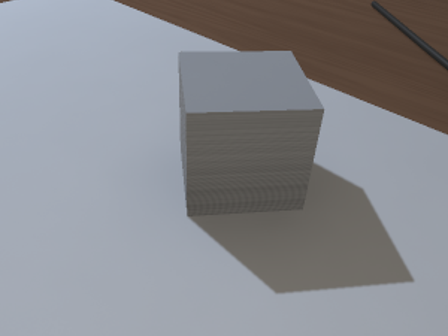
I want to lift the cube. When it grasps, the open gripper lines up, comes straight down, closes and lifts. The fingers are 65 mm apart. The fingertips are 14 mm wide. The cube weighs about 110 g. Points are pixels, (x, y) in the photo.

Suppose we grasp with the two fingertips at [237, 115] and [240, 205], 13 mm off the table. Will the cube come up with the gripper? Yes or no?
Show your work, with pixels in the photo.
Way in: clear.
The fingers overlap it by 36 mm from their tips.
Width at the pads: 50 mm
Once gripped, the pads press on it about 5° from head-on.
Weight: about 110 g
Center of mass: [240, 130], 1 mm horizontally from the middle of where it's gripped
The pads can hold that.
Answer: Yes
